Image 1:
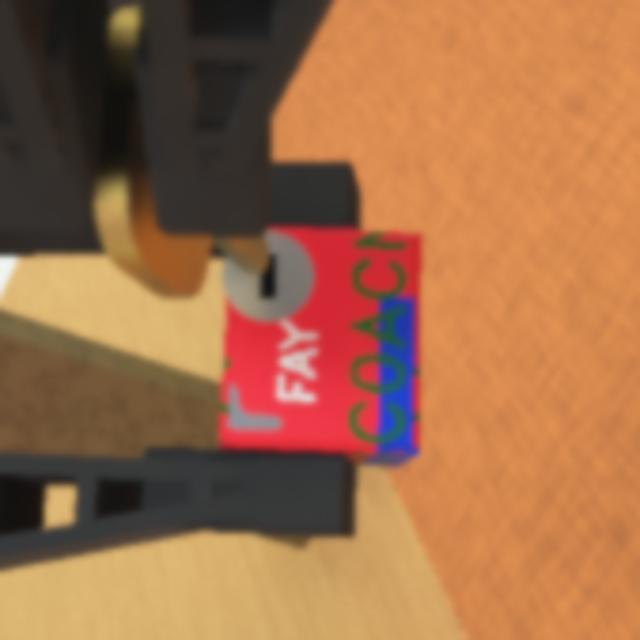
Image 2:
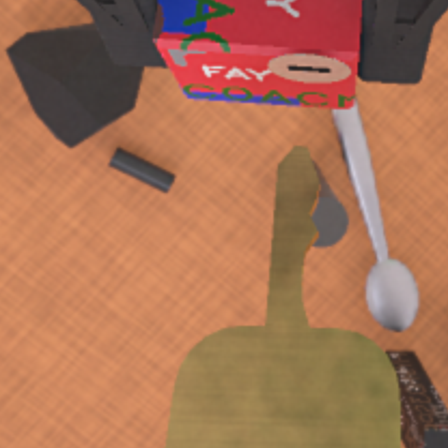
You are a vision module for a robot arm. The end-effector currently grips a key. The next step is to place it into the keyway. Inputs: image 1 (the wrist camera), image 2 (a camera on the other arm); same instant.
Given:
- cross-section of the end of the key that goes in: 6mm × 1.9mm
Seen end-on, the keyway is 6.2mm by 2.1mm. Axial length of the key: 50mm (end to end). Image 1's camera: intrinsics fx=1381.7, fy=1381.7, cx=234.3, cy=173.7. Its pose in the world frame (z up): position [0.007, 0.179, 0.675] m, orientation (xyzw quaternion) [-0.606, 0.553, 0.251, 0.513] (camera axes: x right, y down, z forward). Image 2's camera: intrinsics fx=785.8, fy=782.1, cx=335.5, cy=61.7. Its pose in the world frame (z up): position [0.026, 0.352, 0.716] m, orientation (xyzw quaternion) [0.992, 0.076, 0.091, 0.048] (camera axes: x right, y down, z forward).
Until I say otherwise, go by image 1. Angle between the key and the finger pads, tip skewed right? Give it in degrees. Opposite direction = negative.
+15
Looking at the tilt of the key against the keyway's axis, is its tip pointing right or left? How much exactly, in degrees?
right, 16°
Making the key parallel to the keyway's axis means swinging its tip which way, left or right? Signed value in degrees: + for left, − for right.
+16
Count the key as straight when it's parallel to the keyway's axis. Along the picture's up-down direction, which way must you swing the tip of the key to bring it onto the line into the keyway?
Upward
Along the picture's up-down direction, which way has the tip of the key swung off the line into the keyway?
Downward
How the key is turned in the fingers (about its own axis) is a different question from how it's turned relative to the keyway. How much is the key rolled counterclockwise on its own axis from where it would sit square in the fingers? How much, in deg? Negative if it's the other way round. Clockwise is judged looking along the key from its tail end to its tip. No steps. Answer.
0
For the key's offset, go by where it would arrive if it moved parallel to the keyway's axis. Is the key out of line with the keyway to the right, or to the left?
left
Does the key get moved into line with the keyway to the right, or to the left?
right
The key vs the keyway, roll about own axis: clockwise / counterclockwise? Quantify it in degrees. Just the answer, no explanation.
0°
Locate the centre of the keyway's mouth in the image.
(268, 276)
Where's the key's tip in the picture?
(261, 256)
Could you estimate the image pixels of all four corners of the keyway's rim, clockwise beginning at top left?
(260, 252), (277, 253), (275, 300), (258, 299)
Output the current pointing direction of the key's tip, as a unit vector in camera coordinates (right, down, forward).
[0.28, 0.31, 0.91]
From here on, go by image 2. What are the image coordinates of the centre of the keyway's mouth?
(309, 68)
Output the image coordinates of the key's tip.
(301, 149)
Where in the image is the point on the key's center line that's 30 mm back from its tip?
(288, 375)
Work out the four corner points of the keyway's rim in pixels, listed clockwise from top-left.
(287, 64), (330, 67), (330, 72), (288, 69)
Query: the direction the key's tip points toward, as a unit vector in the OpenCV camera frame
[0.02, -0.81, 0.59]
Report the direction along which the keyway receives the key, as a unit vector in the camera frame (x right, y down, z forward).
[0.07, -0.94, 0.35]
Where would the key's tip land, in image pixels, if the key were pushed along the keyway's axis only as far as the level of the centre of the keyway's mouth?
(308, 66)
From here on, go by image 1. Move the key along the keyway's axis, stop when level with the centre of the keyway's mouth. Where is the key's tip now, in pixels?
(260, 276)
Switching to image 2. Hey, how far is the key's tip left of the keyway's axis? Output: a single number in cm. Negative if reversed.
+0.02
